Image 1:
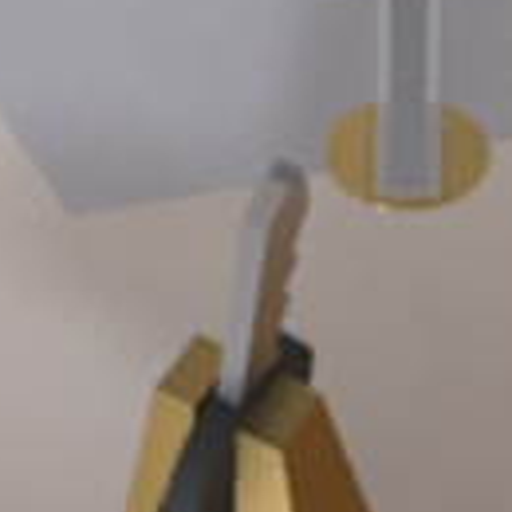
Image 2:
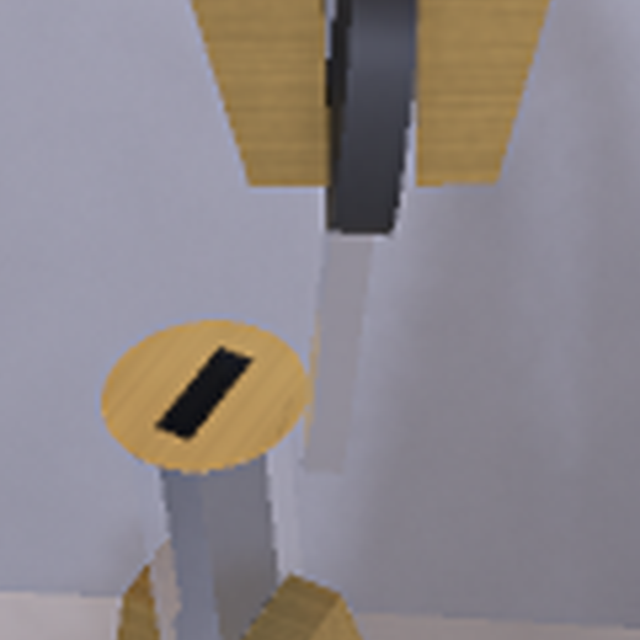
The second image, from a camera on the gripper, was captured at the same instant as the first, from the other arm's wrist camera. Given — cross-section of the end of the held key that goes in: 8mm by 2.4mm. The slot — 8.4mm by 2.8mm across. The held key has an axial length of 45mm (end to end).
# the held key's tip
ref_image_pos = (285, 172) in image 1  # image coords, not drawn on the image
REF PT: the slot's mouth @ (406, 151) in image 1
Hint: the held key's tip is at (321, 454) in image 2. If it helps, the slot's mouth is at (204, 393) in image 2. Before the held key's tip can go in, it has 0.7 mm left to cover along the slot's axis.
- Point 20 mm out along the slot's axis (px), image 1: (404, 317)
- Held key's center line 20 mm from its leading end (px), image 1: (258, 332)
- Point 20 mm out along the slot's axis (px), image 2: (175, 167)
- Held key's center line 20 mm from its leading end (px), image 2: (347, 237)
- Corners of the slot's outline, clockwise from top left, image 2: (219, 346), (254, 359), (189, 442), (153, 428)
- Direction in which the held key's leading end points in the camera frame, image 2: [-0.08, 0.75, 0.65]
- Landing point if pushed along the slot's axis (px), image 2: (321, 461)
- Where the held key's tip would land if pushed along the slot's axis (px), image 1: (284, 166)
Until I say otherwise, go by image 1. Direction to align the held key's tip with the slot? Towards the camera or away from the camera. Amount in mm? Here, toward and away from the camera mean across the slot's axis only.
1.5 mm away
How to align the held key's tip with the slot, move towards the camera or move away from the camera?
Away
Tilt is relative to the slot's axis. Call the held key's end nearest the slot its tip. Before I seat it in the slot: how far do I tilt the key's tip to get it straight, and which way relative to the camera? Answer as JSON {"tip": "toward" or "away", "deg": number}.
{"tip": "away", "deg": 2}
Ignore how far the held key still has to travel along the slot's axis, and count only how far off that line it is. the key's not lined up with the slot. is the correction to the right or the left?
to the right
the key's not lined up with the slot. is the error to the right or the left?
to the left
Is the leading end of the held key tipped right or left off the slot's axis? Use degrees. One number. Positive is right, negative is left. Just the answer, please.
8
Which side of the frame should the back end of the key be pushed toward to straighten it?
Right
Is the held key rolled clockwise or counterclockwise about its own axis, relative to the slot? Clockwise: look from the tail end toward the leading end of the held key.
Counterclockwise
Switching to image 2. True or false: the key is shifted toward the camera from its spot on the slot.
True
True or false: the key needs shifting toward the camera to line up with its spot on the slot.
False
